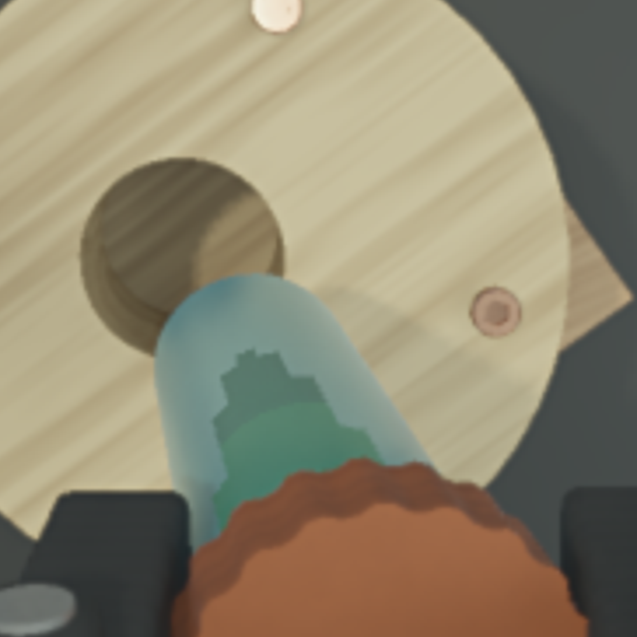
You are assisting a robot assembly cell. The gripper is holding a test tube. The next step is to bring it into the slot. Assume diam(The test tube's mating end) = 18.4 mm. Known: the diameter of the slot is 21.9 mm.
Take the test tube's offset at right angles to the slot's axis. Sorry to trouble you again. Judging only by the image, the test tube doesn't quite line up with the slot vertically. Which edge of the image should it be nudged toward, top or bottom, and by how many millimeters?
Top, 7 mm
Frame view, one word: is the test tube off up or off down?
down
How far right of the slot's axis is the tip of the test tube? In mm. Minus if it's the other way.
+7
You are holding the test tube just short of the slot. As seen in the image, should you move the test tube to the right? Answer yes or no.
No
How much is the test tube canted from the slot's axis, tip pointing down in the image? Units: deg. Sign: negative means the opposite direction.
-4
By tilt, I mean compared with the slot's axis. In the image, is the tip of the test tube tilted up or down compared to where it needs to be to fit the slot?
up
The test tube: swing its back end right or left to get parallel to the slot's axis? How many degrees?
Left, 5°
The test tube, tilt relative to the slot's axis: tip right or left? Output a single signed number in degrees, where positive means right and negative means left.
-5
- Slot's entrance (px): [183, 260]
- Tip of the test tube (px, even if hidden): [251, 367]
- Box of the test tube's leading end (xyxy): [163, 281, 338, 452]
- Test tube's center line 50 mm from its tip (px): [324, 549]
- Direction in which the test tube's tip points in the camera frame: [-0.16, -0.27, 0.95]
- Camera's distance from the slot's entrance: 18.3 cm
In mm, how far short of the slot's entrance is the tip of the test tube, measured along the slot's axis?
Hard to tell from nearly end-on: about 17 to 36 mm. A look from the side would settle it.
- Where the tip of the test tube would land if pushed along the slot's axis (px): [249, 328]
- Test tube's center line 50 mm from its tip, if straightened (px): [259, 505]
